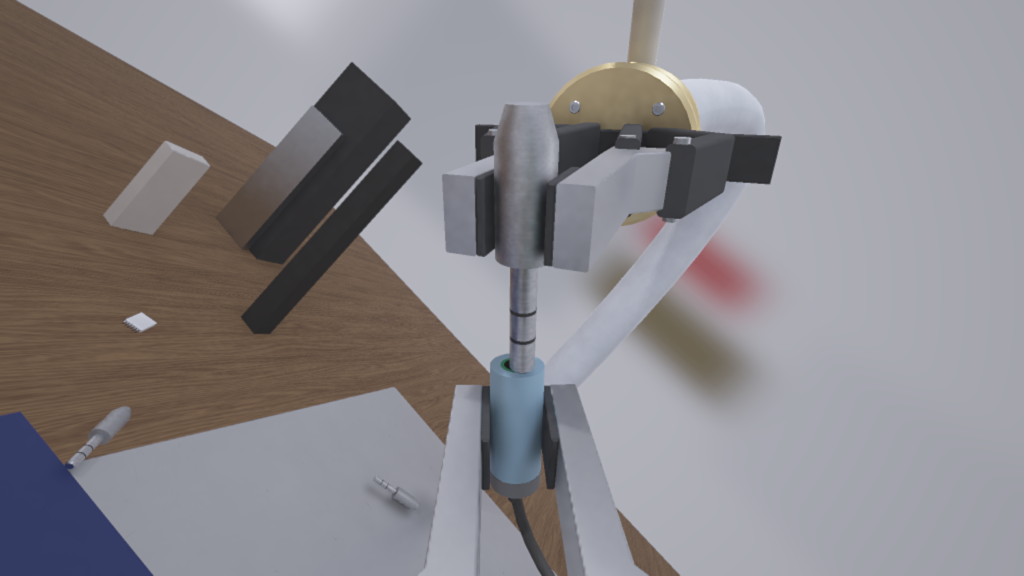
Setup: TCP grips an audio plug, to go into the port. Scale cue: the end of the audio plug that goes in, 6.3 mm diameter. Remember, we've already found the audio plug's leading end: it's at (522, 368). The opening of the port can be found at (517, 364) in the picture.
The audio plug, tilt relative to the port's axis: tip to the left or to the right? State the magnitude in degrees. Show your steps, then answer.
Tip at (522, 368)
50 mm back along its center line: (525, 165)
If it were straight, that would be at (526, 162)
The difference has a component of 0.9 px to the left
At about 4.74 px/mm, that's 0.9 / 4.74 = 0.2 mm
Its rear end leans asin(0.2 / 50) = 0° that way
Answer: 0°
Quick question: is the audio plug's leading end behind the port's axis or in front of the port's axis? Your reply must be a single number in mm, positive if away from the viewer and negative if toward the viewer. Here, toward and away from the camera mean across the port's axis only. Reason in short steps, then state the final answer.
Tip at (522, 368), port at (517, 364)
Gap along the axis ≈ 0.4 mm
Pushed straight in, it lands at (521, 369)
Its miss has a component of 5.1 px toward the viewer
Scale that way ≈ 1.81 px/mm
Offset = 5.1 / 1.81 = 2.8 mm
Answer: -2.8
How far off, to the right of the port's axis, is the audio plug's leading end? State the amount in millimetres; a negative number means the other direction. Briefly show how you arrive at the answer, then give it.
Tip at (522, 368), port at (517, 364)
Gap along the axis ≈ 0.4 mm
Pushed straight in, it lands at (521, 369)
Its miss has a component of 4.9 px to the right
Scale that way ≈ 3.93 px/mm
Offset = 4.9 / 3.93 = 1.2 mm
Answer: 1.2
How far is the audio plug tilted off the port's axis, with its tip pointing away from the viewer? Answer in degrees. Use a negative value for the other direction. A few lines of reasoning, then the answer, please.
If it were straight, the audio plug would be seen about 63° from end-on
It's seen about 54° from end-on
Its rear end leans 63 - 54 = 9° toward the viewer, so its tip points away from the viewer
Answer: 9
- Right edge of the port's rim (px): (530, 365)
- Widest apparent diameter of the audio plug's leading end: 18 px
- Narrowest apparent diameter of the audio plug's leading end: 10 px
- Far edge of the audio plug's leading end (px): (522, 363)
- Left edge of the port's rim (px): (503, 364)
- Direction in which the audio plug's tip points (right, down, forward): [0.00, 0.90, 0.43]
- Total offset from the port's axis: 3.1 mm
